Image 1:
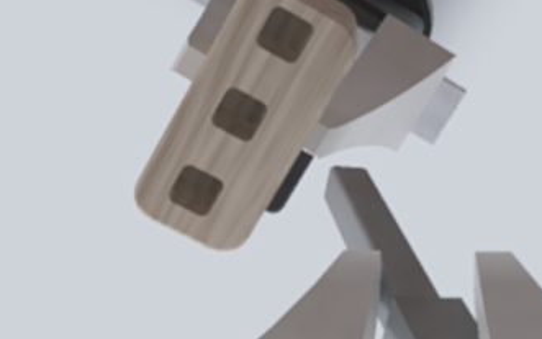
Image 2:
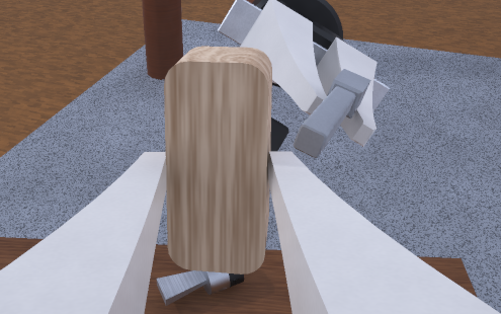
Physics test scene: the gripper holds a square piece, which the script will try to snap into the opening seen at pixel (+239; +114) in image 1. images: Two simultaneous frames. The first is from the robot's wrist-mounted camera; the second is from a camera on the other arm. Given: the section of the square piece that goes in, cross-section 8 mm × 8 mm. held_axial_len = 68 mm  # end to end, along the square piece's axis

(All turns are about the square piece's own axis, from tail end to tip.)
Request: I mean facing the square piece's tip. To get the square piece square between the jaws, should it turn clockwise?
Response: Yes
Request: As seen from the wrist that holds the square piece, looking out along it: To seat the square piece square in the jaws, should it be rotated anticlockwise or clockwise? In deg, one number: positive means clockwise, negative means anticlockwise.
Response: -14
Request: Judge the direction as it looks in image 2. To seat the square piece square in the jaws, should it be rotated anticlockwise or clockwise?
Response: Clockwise
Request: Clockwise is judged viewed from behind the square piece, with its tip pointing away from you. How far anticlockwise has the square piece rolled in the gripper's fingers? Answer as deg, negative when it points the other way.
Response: -14
